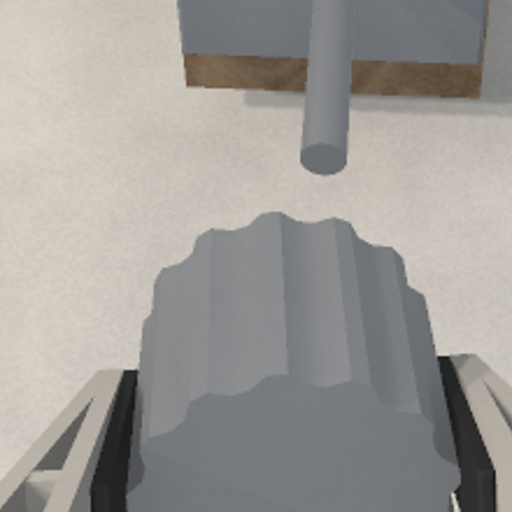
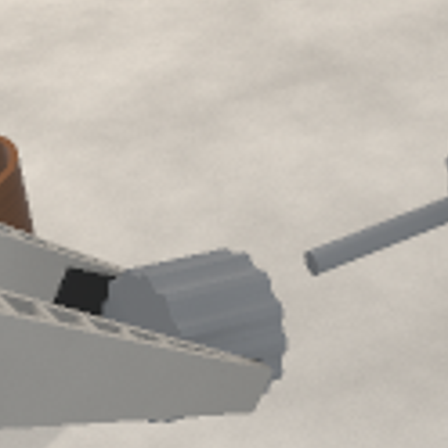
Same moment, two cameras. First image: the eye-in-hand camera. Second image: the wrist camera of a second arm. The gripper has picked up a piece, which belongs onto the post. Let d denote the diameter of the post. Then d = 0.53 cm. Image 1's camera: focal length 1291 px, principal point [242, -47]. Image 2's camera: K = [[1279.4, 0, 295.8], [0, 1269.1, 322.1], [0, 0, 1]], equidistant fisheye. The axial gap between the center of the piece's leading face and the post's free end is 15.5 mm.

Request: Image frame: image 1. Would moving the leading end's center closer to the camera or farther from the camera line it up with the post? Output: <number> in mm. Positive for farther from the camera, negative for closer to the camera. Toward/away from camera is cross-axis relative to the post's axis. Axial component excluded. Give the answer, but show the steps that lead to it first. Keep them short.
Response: Image 1: leading end at [285, 328], post at [323, 159]
Image 2: leading end at [240, 322], post at [311, 263]
Let g be the gap along the axis, d the offset away from image 1's camera, and s the offset to the right in image 1
s ≈ -2.7 mm
In image 1 it looks 18.5 mm out along the axis: 0.74 g + 0.67 d + 0.01 s = 18.5
In image 2 it looks 5.9 mm across the axis (down is positive): 0.74 d + 0.68 s = 5.9
Solving: g = 15.6 mm, d = 10.5 mm
=> -10.5

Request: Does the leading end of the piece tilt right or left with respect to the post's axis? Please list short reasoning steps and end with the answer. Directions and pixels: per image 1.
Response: Leading end at [285, 328]
20 mm back along its center line: [292, 471]
If it were straight, that would be at [270, 503]
The difference has a component of 19.8 px right
At about 10.38 px/mm, that's 19.8 / 10.38 = 1.9 mm
Its back end leans asin(1.9 / 20) = 5° that way, so its leading end points left
=> Left

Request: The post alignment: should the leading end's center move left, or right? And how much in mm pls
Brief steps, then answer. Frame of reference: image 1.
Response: Leading end at [285, 328], post at [323, 159]
Gap along the axis ≈ 15.5 mm
Pushed straight on, it lands at [295, 217]
Its miss has a component of 23.7 px left
Scale that way ≈ 8.63 px/mm
Offset = 23.7 / 8.63 = 2.7 mm
=> 2.7 mm right

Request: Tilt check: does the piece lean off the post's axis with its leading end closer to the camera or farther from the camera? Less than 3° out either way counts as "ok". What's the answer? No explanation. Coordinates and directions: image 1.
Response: Farther
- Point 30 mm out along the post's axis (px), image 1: [307, 395]
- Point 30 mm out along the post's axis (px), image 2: [179, 315]
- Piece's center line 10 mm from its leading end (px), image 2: [200, 332]
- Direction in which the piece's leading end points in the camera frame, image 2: [0.78, -0.21, 0.59]
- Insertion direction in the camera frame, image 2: [0.86, -0.36, 0.37]
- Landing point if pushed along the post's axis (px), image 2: [305, 296]

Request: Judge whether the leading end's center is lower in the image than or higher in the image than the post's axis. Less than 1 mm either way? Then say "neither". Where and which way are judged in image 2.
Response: Lower

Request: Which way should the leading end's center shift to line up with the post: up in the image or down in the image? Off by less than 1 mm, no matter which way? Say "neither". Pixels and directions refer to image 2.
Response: Up
